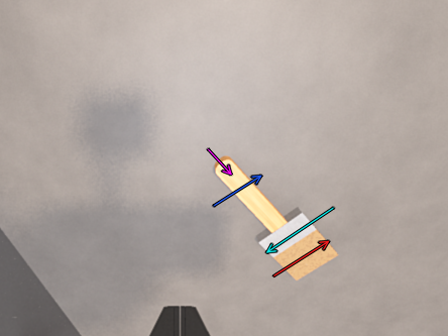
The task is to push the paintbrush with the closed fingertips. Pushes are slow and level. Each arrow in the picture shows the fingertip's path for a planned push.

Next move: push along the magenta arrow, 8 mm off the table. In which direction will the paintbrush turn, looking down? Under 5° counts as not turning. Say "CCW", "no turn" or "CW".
no turn
